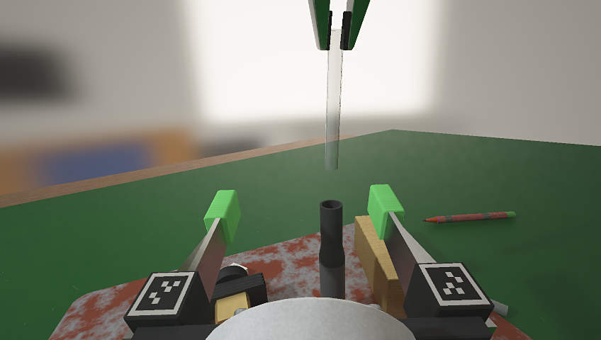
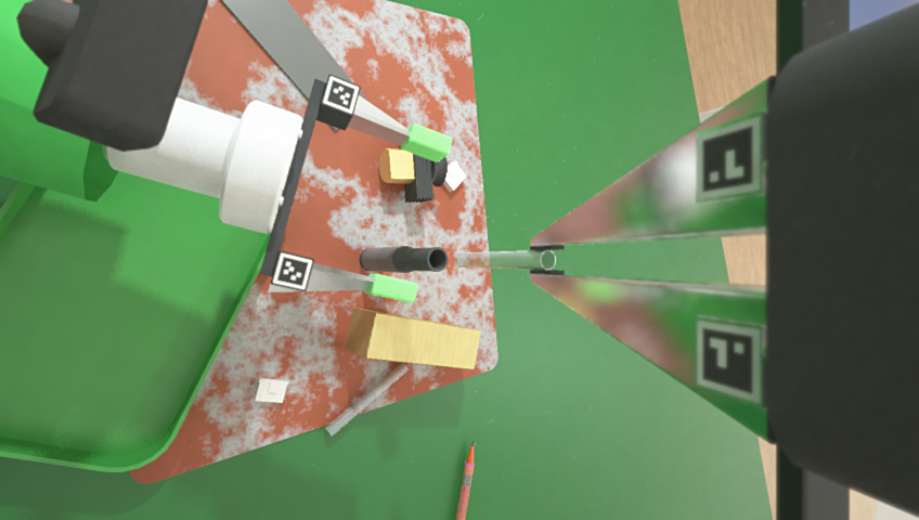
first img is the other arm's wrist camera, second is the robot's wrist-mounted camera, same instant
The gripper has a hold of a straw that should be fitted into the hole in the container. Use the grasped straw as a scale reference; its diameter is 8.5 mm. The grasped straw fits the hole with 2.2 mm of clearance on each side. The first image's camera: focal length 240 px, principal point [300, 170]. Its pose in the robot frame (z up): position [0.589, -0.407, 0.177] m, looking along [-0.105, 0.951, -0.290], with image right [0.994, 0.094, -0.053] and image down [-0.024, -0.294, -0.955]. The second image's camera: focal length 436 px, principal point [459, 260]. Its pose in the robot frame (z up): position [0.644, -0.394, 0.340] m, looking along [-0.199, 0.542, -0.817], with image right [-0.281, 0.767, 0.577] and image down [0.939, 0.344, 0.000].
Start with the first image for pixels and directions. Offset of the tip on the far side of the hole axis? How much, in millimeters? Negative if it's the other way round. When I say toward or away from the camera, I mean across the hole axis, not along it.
-0.6
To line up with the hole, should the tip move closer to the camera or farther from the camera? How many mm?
farther, 0.6 mm
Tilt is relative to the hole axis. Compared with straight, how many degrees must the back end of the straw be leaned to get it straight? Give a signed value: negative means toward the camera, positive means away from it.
+6.9°
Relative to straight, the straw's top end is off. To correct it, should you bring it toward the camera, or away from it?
away
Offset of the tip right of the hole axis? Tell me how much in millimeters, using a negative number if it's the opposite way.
0.7
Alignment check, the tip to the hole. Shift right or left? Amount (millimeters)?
left, 0.7 mm
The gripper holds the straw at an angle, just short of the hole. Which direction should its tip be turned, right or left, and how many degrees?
Right, 2.7 degrees
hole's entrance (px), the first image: [330, 204]
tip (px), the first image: [331, 167]
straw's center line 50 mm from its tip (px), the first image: [334, 88]
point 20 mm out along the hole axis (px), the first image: [330, 176]
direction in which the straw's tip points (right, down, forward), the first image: [0.02, 0.91, 0.41]
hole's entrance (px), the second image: [437, 259]
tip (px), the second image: [460, 260]
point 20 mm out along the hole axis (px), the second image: [455, 259]
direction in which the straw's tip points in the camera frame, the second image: [-0.47, 0.00, 0.88]
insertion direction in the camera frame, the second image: [-0.58, 0.00, 0.82]
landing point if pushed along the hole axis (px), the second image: [436, 260]
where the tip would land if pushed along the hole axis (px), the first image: [331, 204]
